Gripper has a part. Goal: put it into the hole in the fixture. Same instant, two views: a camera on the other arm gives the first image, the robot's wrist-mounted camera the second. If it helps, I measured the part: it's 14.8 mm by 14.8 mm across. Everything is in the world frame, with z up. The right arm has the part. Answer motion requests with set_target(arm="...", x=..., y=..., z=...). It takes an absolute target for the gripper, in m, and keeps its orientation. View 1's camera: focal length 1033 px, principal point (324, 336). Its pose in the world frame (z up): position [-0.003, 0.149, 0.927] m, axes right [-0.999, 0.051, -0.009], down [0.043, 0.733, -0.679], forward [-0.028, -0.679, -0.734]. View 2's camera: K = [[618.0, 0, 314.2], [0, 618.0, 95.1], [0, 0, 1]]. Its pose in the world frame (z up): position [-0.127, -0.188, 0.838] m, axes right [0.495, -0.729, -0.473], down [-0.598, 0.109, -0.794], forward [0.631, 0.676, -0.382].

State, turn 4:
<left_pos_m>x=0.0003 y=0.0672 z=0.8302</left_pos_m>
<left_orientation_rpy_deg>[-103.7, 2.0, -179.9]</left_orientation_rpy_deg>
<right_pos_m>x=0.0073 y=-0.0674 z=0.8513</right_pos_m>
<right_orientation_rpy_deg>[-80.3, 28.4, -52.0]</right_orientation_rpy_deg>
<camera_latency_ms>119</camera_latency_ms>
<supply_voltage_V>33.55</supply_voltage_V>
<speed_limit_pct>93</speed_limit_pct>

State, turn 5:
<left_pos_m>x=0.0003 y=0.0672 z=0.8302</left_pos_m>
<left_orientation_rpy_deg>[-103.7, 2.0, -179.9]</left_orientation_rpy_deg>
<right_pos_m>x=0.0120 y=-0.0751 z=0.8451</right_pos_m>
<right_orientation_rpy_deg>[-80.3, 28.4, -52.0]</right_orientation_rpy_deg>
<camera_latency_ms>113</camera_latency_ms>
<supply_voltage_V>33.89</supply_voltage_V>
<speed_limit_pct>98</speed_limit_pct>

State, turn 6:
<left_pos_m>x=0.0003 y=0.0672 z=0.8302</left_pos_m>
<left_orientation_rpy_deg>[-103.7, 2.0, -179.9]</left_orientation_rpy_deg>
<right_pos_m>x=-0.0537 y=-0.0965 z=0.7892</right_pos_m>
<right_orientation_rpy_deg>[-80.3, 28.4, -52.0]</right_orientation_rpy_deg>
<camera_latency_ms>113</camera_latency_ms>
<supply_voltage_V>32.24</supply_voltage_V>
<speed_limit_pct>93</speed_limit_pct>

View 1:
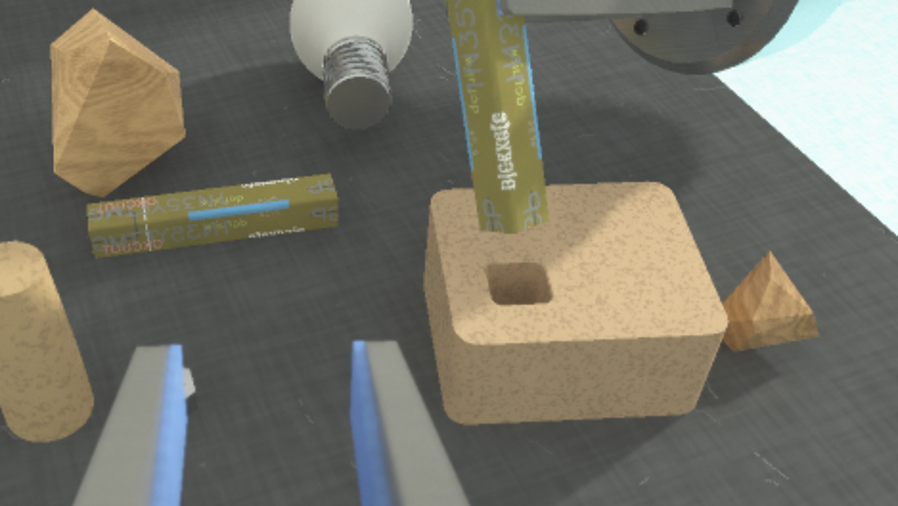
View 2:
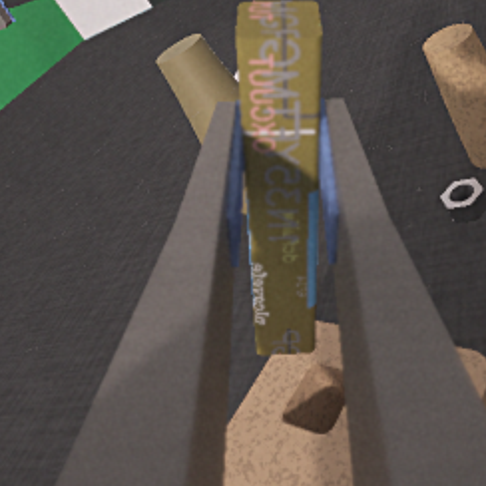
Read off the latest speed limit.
93%

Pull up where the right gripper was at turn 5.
x=0.0120 y=-0.0751 z=0.8451
